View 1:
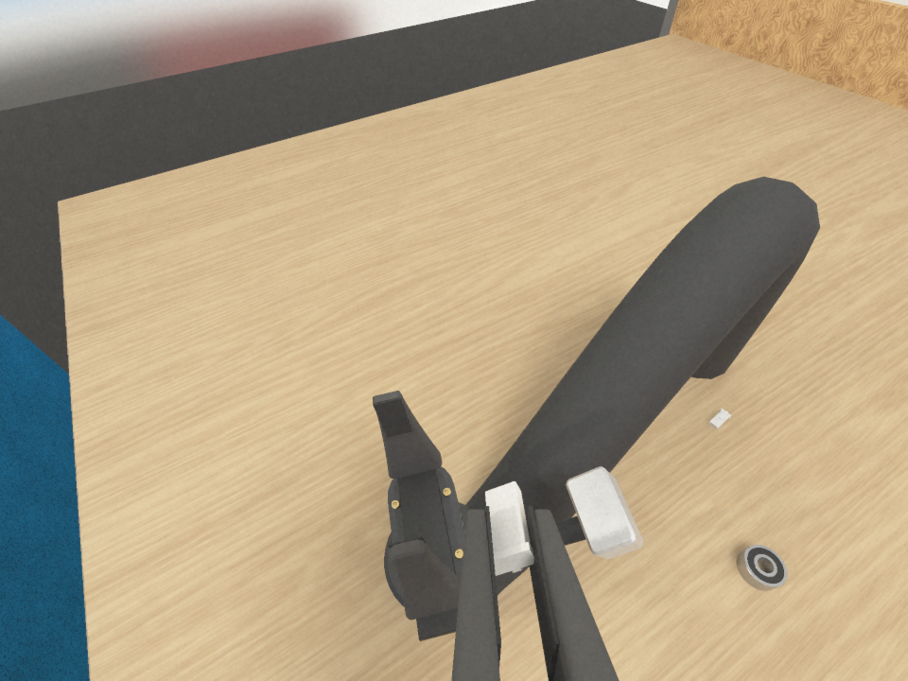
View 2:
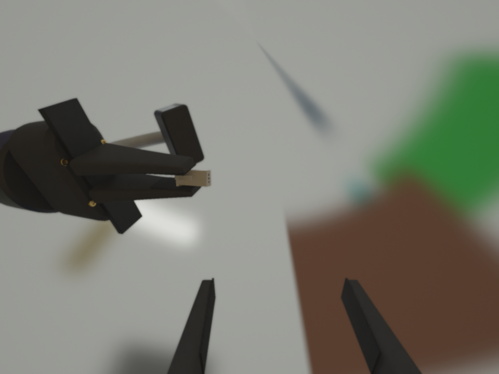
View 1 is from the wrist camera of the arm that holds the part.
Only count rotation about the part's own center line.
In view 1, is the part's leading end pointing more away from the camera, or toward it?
away
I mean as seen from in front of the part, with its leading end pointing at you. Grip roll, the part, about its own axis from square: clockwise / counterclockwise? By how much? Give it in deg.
clockwise, 26°
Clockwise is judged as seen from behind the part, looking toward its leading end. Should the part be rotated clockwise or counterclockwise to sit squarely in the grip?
clockwise
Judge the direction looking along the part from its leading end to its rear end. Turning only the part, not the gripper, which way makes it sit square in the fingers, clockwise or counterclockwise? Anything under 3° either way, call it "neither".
counterclockwise
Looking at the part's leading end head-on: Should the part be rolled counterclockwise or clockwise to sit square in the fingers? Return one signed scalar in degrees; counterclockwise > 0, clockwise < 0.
26
